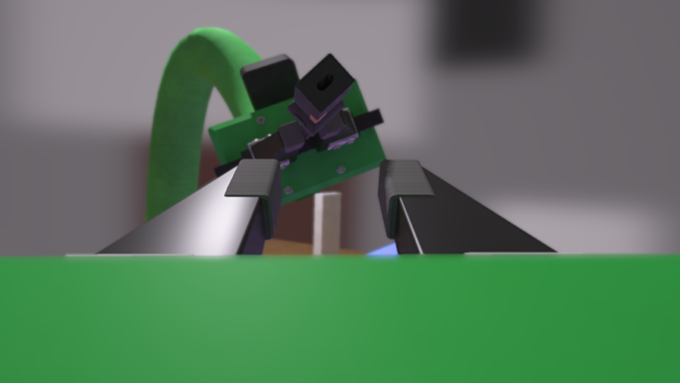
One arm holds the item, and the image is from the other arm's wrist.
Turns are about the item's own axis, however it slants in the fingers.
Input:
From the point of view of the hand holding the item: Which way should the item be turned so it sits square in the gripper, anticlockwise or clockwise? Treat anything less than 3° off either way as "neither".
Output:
anticlockwise
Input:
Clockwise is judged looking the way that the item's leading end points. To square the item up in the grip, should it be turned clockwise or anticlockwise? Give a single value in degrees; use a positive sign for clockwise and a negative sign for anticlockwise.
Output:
-23
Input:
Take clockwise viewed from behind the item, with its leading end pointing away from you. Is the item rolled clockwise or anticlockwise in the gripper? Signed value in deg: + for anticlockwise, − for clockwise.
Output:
-23
